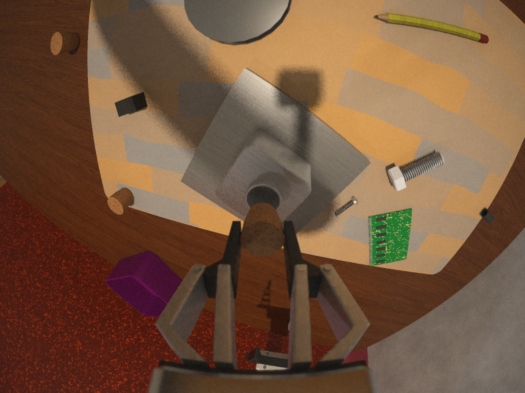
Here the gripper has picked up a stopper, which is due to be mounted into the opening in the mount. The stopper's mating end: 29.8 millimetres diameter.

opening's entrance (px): (263, 200)
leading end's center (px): (262, 215)
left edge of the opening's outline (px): (246, 196)
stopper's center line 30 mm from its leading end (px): (262, 237)
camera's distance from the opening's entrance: 20.7 cm
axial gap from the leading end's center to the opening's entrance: 19.6 mm
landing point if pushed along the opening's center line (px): (266, 201)
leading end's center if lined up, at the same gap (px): (259, 213)
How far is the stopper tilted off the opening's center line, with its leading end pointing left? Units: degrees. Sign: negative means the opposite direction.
+8
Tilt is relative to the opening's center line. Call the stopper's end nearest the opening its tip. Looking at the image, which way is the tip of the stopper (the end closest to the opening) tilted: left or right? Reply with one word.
left
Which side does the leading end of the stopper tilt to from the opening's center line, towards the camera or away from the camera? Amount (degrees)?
away, 7°
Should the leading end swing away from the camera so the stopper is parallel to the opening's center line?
no
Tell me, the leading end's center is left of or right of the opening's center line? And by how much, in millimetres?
right, 2.9 mm
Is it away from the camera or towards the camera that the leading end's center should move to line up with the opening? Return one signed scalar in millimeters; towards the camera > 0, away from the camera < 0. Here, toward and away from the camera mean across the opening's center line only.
+0.4
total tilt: 11°
